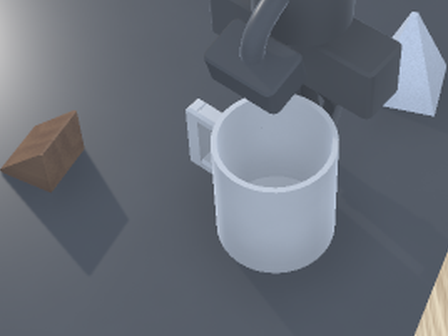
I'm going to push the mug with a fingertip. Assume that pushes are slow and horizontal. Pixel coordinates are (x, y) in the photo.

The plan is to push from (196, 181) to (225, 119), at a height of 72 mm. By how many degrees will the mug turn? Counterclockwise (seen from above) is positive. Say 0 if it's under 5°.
-34
